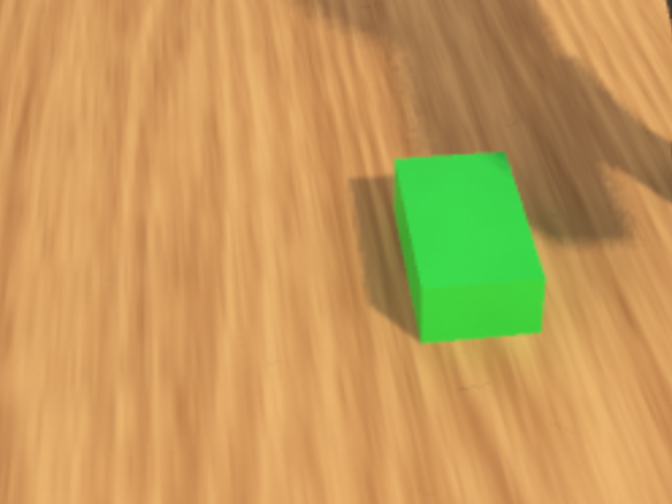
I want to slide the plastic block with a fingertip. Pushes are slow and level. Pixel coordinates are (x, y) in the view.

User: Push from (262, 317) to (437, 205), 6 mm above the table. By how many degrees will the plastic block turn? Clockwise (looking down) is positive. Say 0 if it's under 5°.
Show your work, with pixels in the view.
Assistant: In the view, it goes mostly right.
The center of mass is at (465, 242). Projected to the push's height, it's at (464, 248).
The push's line passes above the center of mass.
Pushing right, above the center of mass, turns it clockwise.
Answer: 20
